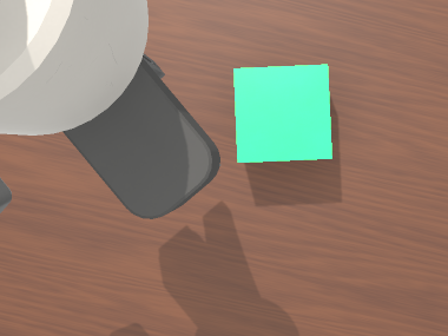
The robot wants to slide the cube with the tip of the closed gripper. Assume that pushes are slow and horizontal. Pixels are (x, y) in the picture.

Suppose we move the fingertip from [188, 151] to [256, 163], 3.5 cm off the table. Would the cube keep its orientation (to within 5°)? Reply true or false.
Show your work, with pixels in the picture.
In the picture, it goes mostly right.
The center of mass is at [283, 115].
The push's line passes below the center of mass.
Pushing right, below the center of mass, turns it counterclockwise.
Answer: false
